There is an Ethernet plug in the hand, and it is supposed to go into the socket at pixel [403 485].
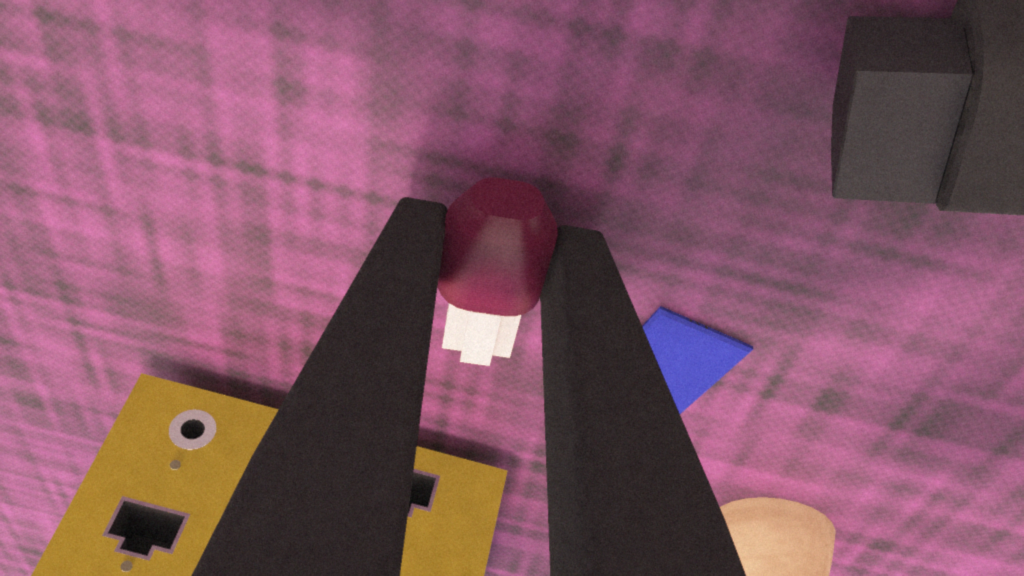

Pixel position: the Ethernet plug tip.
(477, 337)

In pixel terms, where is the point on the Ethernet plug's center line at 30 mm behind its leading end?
(501, 225)

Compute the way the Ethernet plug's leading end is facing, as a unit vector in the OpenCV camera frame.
[-0.15, 0.60, 0.78]

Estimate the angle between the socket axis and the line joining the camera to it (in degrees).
27 degrees

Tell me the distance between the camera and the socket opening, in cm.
20.2 cm

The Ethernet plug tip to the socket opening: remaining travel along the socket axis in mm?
43.8 mm

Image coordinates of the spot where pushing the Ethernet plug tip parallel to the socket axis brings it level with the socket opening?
(445, 460)

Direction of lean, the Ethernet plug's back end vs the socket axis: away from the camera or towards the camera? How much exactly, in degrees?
Towards, 2 degrees

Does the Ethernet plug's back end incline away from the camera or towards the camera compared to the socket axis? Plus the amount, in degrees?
Towards, 2 degrees

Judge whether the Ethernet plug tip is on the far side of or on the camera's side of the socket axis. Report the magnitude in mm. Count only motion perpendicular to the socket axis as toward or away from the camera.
Far side, 7.6 mm

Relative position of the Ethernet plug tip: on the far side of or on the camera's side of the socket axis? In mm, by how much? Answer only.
Far side, 7.6 mm

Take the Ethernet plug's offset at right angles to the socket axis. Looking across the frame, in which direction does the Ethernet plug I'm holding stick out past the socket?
To the right.

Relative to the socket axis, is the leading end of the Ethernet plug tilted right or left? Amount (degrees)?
Right, 2 degrees

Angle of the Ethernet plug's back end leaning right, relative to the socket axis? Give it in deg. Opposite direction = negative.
-2

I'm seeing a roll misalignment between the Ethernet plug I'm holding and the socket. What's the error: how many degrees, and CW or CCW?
7° CCW

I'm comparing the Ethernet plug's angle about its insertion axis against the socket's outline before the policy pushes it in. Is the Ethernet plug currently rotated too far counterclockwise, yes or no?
Yes.
